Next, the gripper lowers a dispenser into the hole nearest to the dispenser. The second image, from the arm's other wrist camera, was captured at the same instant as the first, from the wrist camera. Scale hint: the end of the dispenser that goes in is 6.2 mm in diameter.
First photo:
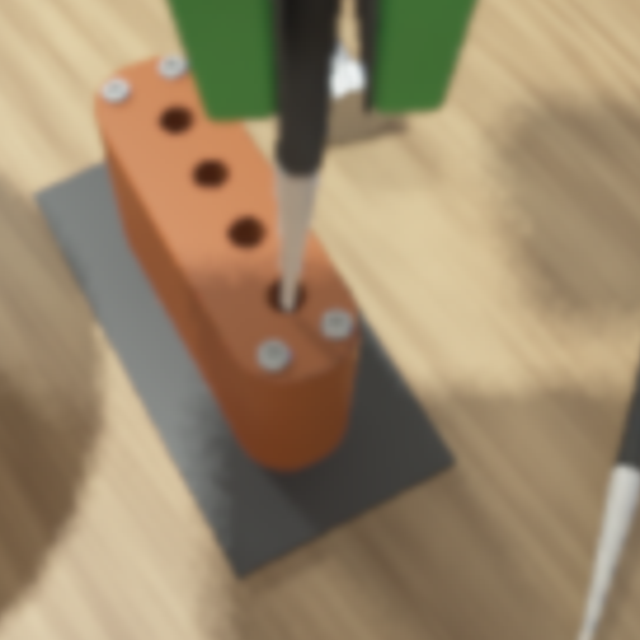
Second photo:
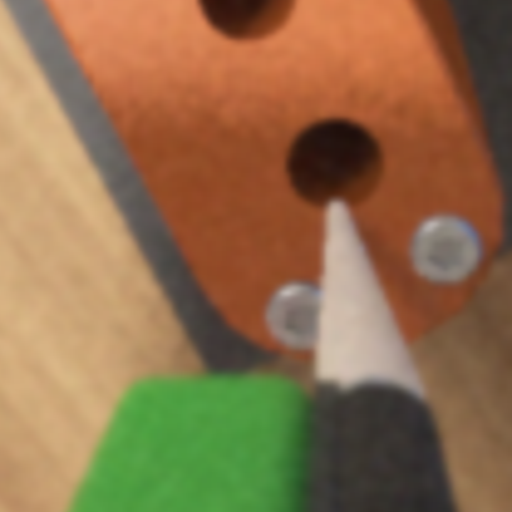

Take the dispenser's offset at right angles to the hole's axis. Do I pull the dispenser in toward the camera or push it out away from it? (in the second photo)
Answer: Pull it in toward the camera, 2.8 mm.
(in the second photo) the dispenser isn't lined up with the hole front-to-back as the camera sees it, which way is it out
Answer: back, away from the camera
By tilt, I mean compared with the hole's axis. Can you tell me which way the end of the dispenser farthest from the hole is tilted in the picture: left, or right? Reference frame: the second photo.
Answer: Right
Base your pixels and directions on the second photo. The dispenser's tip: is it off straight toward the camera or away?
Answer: Away, by 2°.
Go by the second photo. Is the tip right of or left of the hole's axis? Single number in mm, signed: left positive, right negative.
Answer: -0.1
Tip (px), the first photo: x=287, y=306
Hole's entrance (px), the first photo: x=286, y=295
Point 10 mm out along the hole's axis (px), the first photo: x=286, y=263
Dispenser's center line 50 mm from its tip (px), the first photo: x=304, y=94
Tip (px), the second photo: x=337, y=210
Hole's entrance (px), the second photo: x=335, y=164
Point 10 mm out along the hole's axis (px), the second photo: x=337, y=213
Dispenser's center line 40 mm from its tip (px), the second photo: x=378, y=454
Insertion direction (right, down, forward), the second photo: [-0.04, -0.37, 0.93]
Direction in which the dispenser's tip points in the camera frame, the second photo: [-0.07, -0.33, 0.94]
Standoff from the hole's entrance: 1.5 mm
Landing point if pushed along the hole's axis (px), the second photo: x=337, y=203
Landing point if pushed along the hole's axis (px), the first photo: x=287, y=311
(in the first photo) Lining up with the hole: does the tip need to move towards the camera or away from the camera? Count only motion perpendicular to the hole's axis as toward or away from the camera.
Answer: Away
